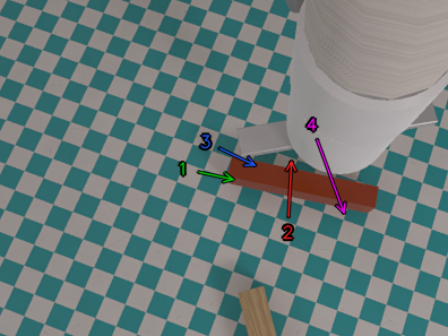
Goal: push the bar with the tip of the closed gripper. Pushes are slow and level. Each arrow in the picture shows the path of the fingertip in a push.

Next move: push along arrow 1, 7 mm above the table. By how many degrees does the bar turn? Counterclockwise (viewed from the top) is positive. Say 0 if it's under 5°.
0
